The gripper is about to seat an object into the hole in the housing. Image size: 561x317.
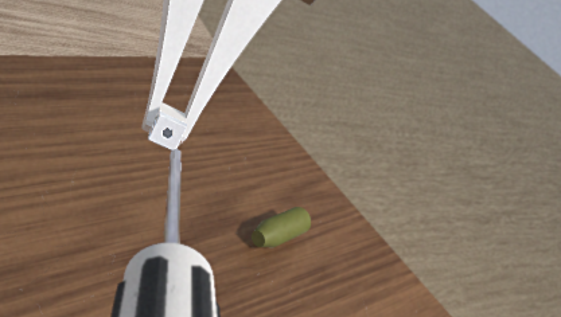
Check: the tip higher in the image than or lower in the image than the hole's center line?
Lower
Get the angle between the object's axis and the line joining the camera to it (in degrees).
20 deg
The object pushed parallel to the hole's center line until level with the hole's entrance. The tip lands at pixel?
(175, 136)
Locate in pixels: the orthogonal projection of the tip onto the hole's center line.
(167, 150)
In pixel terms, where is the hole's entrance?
(167, 133)
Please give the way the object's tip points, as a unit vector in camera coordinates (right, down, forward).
[-0.04, -0.46, 0.89]
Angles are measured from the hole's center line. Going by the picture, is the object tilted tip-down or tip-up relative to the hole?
tip-up
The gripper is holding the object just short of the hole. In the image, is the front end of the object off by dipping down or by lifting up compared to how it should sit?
up
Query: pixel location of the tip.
(176, 153)
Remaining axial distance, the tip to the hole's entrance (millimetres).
Can't tell exactly when looking along the axis: about 6 to 28 mm. A look from the side would help.
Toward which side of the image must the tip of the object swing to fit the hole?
Left
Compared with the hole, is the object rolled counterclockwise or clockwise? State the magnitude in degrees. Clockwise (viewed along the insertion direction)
Hard to tell from this view: probably between 20 deg clockwise and 12 deg counterclockwise. A closer look or another angle would help.
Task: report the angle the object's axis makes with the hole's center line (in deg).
3 deg
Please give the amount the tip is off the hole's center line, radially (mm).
3.3 mm
